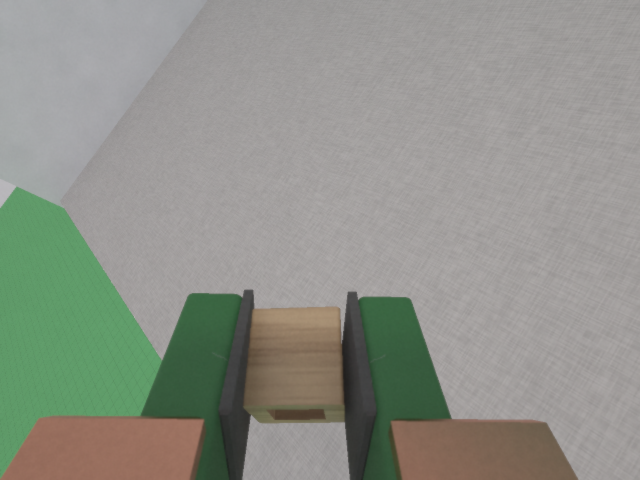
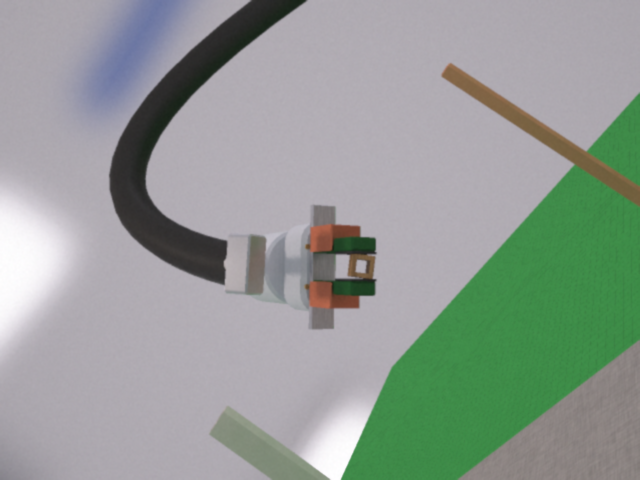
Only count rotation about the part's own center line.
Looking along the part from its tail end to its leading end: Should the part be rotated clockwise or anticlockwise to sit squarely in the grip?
clockwise
